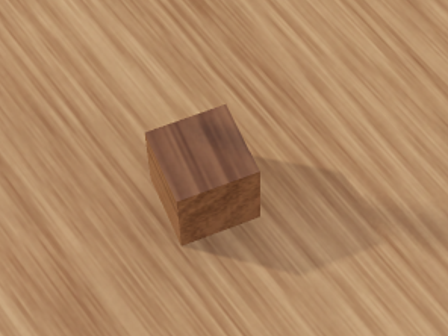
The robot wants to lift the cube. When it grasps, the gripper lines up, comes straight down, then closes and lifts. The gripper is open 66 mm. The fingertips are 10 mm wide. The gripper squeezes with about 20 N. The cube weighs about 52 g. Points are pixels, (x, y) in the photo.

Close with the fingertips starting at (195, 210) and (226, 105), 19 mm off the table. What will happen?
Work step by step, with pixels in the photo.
Way in: a finger hits the cube at (203, 187).
Answer: A finger hits the cube on the way in.
